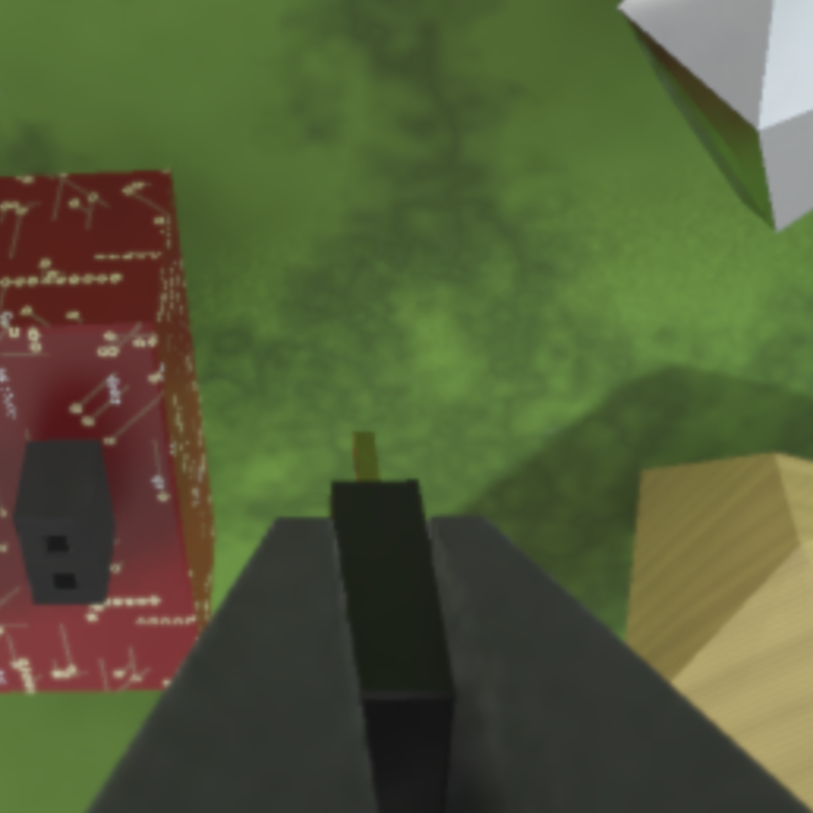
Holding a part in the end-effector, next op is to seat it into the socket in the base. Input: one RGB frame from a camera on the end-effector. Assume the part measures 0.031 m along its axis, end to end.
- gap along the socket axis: 10.1 mm
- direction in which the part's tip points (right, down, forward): [0.00, -0.55, 0.84]
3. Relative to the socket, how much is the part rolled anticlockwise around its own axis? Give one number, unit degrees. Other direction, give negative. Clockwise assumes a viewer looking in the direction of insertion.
-4
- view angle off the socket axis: 49 degrees
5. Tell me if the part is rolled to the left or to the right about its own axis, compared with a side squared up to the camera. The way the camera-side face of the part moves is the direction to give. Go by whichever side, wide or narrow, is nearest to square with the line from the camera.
right
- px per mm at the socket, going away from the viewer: 7.4
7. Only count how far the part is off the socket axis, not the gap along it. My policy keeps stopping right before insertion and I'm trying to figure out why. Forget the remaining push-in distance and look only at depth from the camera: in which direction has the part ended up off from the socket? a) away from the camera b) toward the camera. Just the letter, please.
b
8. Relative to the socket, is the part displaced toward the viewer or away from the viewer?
Toward the viewer
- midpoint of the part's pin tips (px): (361, 468)
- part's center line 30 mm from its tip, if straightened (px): (370, 809)
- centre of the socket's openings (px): (60, 565)
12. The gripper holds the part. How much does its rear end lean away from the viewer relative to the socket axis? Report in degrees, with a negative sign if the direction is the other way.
-10
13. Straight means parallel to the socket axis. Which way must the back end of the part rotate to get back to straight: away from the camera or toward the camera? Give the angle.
Away from the camera, 10°
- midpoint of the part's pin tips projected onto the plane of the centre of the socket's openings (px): (359, 378)
